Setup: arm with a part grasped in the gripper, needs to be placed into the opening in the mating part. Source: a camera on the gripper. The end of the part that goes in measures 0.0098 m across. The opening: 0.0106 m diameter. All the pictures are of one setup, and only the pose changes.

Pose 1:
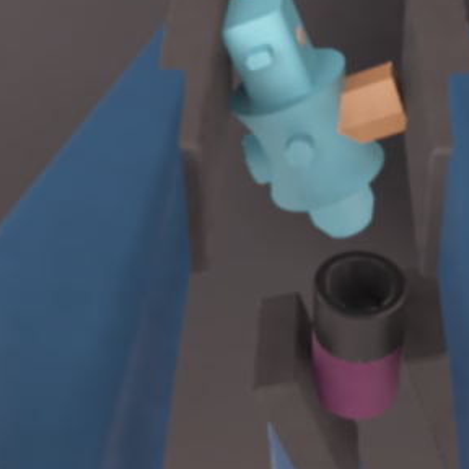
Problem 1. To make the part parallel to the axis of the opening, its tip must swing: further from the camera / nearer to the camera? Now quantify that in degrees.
further, 7°
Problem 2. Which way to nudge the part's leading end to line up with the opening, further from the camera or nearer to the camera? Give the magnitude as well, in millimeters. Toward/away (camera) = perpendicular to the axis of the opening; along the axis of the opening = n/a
0 mm
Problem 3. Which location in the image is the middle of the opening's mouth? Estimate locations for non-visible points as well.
(360, 282)

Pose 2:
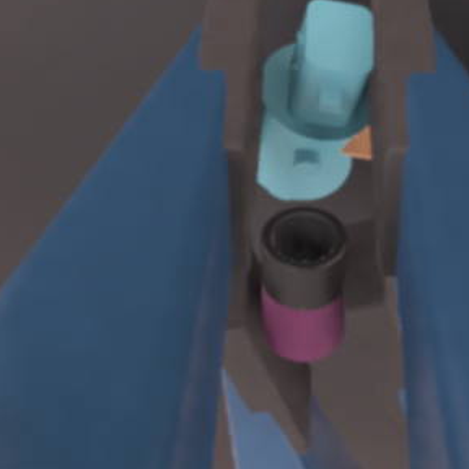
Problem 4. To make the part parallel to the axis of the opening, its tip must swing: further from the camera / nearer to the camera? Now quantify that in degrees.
nearer, 15°
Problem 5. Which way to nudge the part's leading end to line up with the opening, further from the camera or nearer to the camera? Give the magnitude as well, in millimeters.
nearer, 2 mm
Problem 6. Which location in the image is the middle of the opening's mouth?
(304, 236)

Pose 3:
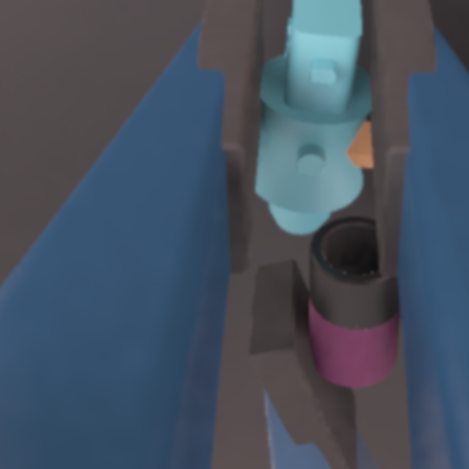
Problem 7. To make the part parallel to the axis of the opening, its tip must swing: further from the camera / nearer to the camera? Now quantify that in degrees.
further, 1°
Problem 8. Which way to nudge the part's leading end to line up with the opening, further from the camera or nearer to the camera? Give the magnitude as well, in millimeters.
nearer, 3 mm
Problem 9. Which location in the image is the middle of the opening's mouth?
(357, 247)

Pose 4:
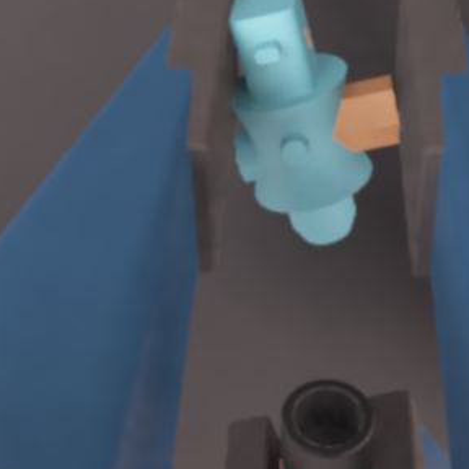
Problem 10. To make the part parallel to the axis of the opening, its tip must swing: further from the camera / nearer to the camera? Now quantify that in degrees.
further, 9°
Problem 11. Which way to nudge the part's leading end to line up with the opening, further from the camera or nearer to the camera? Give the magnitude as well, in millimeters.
nearer, 11 mm
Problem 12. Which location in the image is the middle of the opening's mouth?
(327, 415)

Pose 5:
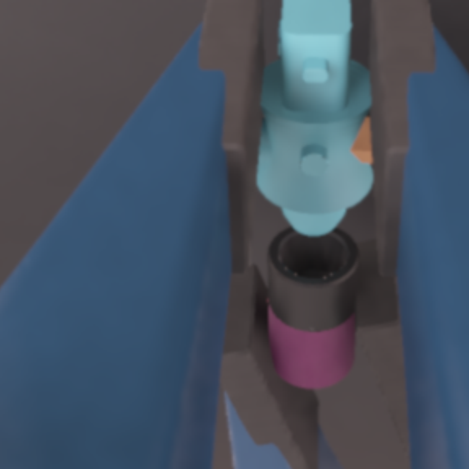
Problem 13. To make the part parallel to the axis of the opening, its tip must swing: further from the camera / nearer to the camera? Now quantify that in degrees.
0°
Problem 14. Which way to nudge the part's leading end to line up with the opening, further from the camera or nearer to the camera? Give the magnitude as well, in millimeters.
0 mm
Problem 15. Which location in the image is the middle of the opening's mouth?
(313, 252)

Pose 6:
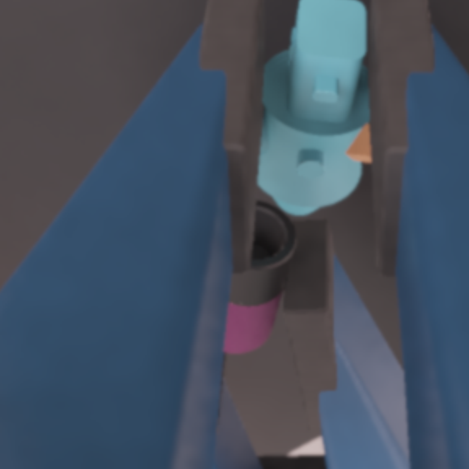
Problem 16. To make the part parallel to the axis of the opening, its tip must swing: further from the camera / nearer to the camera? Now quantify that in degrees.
nearer, 5°
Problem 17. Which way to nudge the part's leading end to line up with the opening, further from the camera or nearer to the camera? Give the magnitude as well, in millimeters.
nearer, 3 mm
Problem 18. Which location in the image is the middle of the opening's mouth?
(253, 231)

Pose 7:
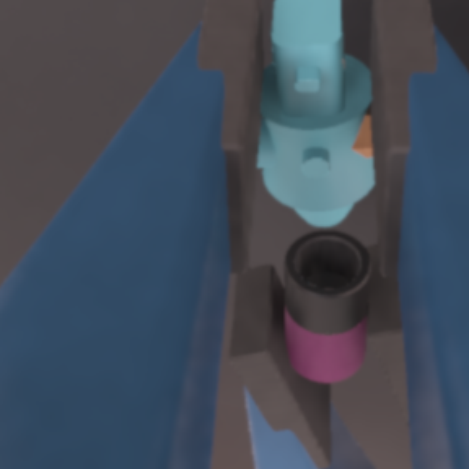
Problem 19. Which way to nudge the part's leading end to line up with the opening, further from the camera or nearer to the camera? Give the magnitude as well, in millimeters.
further, 2 mm
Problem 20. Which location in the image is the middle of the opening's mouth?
(328, 261)

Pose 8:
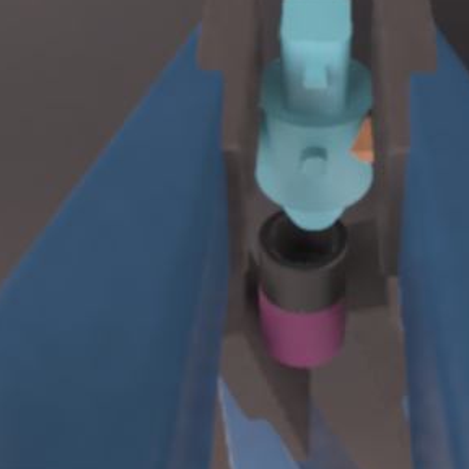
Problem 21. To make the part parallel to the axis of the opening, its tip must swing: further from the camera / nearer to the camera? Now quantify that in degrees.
0°
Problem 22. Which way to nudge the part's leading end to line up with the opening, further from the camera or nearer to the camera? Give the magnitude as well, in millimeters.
0 mm
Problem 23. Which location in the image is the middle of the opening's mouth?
(303, 236)
